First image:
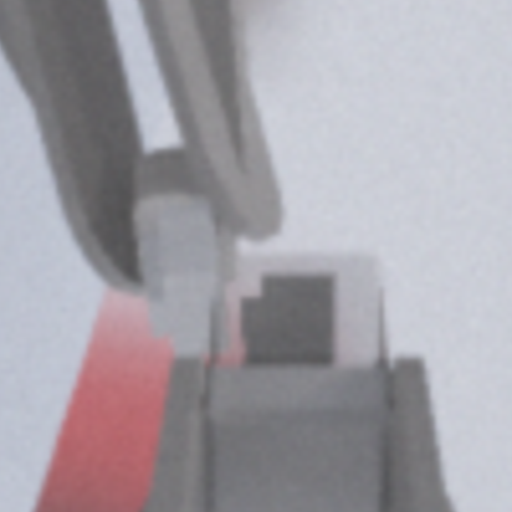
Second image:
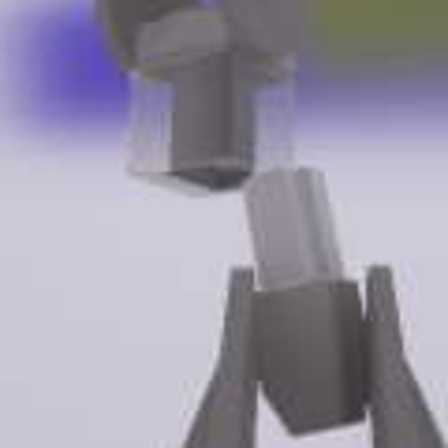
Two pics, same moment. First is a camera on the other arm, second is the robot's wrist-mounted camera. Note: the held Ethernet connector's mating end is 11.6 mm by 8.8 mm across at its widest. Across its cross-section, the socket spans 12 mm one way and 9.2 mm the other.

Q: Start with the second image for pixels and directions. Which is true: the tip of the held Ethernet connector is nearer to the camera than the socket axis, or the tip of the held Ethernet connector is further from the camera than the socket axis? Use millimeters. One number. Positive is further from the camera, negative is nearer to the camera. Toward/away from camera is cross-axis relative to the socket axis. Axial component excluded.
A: -6.0
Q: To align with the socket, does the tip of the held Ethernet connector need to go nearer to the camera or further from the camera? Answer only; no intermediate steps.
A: further
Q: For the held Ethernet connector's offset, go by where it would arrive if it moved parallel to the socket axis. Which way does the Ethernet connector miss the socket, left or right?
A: right
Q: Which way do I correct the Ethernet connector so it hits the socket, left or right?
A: left
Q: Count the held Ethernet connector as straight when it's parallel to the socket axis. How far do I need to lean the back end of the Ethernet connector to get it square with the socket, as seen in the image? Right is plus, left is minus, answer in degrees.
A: -10°
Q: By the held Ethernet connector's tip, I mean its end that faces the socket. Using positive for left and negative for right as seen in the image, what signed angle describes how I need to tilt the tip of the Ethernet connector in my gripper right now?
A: -10°
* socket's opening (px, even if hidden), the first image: (297, 321)
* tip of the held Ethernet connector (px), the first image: (197, 314)
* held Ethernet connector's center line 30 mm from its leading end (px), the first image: (179, 185)
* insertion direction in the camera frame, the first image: [0.00, 0.45, -0.89]
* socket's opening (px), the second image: (213, 178)
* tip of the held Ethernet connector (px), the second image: (280, 178)
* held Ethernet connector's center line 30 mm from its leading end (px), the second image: (324, 405)
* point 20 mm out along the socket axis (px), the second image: (209, 322)
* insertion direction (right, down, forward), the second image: [-0.01, -0.91, 0.42]
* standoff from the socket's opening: 1.4 mm
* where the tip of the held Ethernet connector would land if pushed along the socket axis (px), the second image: (280, 168)
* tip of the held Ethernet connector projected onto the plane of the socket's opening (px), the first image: (196, 322)
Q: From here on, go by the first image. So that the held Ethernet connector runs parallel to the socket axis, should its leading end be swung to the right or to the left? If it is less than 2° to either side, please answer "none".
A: left
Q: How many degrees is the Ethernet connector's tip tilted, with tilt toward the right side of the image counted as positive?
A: 8°
